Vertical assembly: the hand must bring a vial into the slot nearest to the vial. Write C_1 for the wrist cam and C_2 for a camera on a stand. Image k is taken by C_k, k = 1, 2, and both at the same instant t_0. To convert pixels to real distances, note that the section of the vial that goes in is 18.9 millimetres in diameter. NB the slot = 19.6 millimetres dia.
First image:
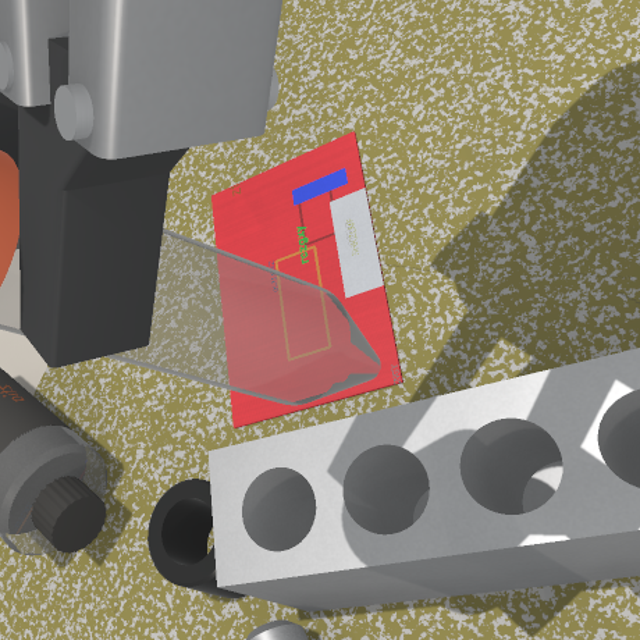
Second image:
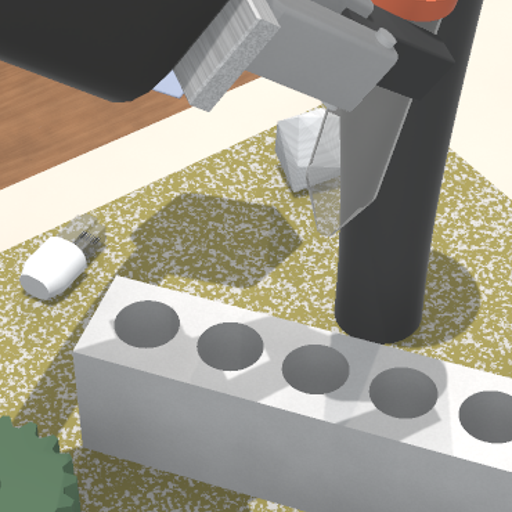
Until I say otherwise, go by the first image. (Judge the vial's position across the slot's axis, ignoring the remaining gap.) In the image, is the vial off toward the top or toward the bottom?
Top

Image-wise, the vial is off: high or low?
High

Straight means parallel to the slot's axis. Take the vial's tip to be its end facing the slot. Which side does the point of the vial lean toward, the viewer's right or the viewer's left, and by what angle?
The viewer's right, 11°

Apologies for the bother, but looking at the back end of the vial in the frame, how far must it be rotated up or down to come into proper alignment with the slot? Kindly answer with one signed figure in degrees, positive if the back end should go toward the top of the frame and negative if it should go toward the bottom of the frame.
+3°

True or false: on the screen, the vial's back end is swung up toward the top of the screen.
False

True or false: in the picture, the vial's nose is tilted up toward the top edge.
True

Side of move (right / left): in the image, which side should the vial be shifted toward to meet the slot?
Right
